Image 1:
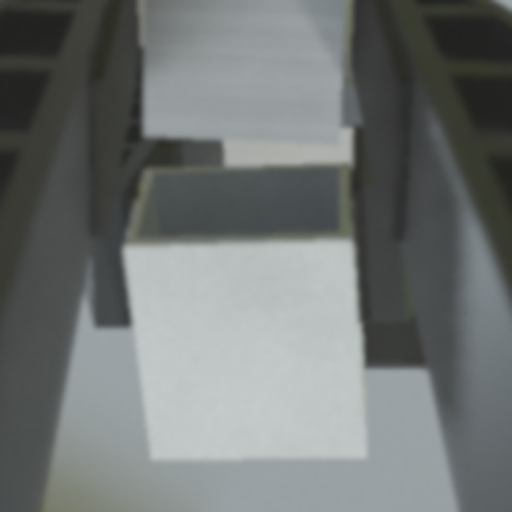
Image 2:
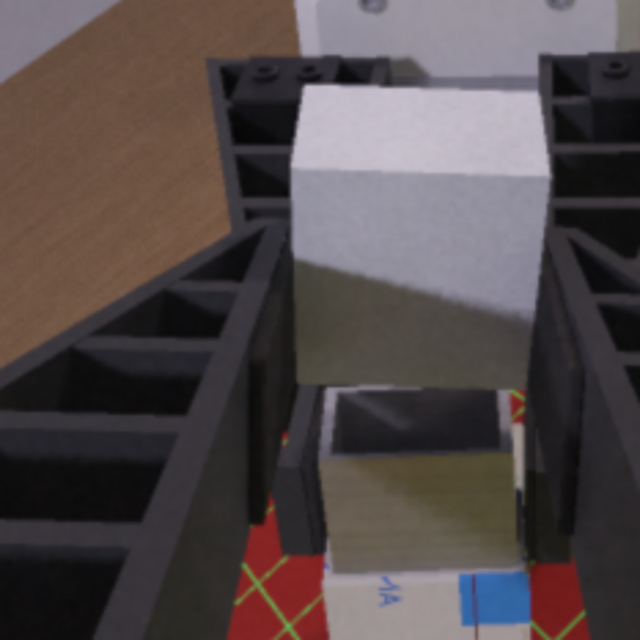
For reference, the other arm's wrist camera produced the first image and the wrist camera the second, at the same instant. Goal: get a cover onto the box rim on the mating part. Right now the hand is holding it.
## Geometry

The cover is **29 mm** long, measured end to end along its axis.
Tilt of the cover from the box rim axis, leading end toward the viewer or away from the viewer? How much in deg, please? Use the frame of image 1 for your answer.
5° toward

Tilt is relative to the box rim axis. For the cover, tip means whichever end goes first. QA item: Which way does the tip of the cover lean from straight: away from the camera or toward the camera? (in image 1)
The tip leans 5° toward the camera.

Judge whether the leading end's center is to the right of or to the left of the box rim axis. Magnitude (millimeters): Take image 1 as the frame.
0 mm

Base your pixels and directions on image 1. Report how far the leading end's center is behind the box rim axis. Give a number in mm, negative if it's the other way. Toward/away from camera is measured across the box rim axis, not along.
-3

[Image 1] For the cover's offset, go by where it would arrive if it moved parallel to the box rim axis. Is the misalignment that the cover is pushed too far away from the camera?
No

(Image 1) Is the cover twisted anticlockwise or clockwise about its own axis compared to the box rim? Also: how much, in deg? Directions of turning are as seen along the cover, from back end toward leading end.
0°

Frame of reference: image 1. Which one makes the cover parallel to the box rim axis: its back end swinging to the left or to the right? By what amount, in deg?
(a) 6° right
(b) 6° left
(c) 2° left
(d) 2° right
b

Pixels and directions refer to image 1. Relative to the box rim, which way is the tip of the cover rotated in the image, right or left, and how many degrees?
Left, 6 degrees

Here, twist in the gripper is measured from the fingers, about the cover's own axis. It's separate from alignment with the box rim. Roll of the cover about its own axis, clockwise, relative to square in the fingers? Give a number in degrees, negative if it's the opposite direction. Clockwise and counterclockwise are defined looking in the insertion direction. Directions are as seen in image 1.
0
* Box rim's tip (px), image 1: [245, 117]
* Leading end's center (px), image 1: [241, 200]
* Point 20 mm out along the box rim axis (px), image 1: [241, 274]
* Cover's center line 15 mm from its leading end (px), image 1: [252, 312]
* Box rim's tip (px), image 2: [416, 418]
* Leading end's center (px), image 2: [412, 340]
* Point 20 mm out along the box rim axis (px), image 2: [404, 274]
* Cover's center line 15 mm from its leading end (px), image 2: [416, 236]
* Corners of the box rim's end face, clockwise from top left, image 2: [326, 388], [508, 380], [514, 452], [318, 460]
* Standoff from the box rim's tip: 9 mm
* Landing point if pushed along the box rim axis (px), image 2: [416, 399]
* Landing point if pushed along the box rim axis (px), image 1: [242, 129]

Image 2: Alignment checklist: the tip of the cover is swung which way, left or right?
left
